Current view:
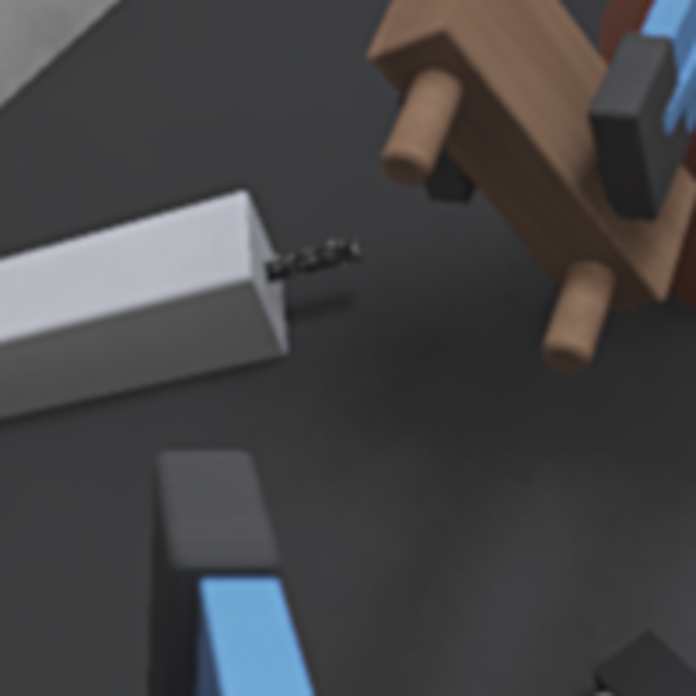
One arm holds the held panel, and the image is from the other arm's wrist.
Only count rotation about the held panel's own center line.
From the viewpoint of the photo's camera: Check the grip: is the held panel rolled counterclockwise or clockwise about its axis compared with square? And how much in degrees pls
counterclockwise, 22 degrees
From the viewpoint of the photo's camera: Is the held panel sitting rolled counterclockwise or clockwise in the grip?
counterclockwise
